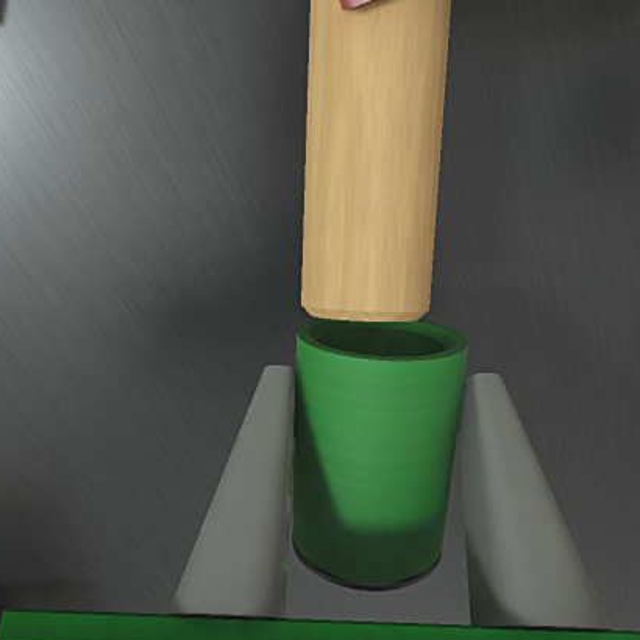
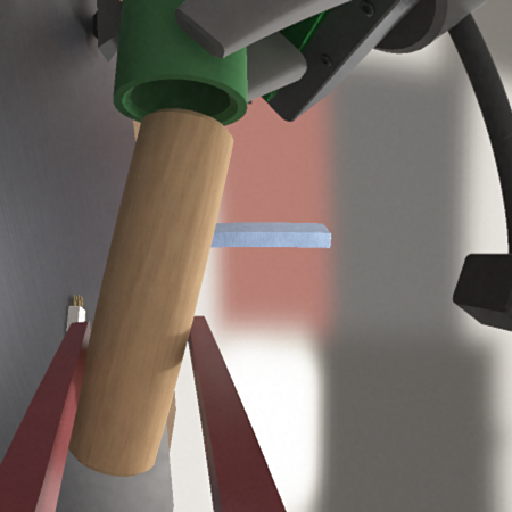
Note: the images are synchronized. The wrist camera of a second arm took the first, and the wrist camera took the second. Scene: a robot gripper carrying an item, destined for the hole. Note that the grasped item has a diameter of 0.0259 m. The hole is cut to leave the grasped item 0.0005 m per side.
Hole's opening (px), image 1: (381, 334)
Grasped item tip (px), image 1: (364, 316)
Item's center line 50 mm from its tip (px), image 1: (377, 52)
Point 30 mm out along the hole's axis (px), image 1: (392, 185)
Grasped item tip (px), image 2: (188, 126)
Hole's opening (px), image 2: (180, 105)
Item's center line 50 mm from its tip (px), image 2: (147, 300)
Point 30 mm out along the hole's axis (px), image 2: (174, 211)
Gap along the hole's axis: 4.4 mm
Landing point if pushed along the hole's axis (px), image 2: (189, 112)
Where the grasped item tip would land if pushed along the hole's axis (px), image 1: (362, 337)
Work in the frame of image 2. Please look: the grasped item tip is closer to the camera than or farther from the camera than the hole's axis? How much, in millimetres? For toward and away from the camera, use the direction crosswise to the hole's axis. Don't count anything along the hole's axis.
Farther, 4.3 mm
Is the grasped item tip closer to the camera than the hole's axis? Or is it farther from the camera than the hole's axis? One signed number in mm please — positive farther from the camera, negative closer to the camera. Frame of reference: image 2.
4.3
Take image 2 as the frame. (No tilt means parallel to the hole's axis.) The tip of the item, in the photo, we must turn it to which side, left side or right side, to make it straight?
left
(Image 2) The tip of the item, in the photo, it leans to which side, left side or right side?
right
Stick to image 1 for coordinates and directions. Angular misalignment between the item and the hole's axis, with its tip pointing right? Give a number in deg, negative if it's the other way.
1
